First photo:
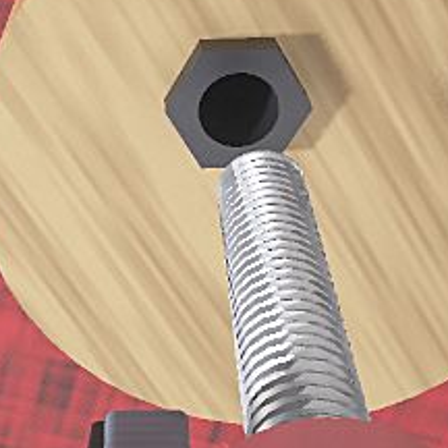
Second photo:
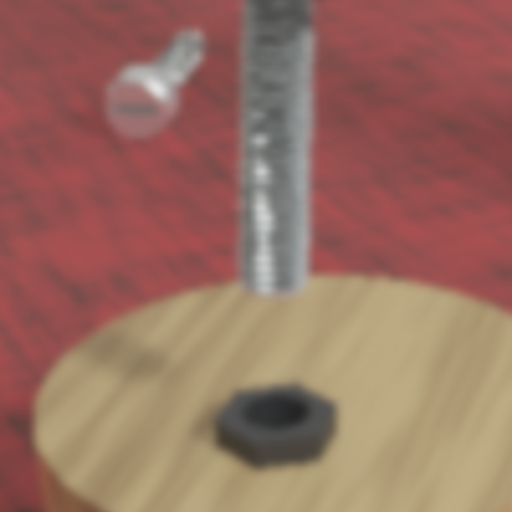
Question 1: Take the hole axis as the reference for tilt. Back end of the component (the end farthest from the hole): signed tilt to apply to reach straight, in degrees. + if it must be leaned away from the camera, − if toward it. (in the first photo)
-3.2°

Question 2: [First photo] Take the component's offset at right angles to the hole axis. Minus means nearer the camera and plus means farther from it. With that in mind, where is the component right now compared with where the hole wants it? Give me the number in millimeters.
+1.4 mm
